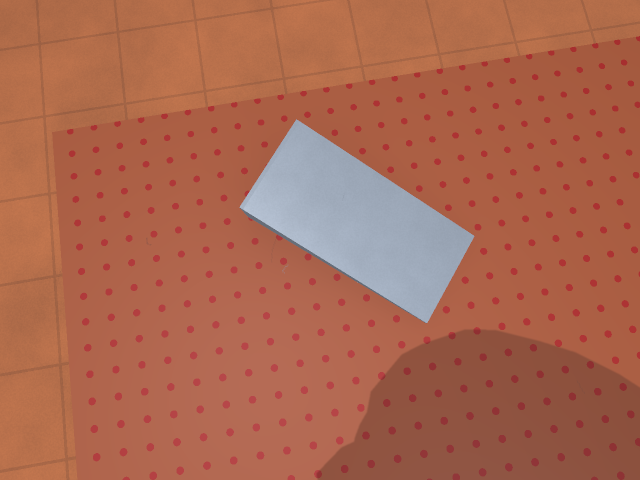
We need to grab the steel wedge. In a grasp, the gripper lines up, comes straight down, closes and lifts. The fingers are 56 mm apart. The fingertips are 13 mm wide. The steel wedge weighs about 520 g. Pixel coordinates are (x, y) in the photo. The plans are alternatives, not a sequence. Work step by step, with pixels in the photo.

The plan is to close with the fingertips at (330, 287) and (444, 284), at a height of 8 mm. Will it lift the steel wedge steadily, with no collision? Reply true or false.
Way in: clear.
The fingers overlap it by 3 mm from their tips.
They meet a corner or a slope.
That's too steep for friction to hold.
Answer: false

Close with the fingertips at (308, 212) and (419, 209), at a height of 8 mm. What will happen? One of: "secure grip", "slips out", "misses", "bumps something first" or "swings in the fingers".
Way in: a finger hits the steel wedge at (296, 198).
Answer: bumps something first
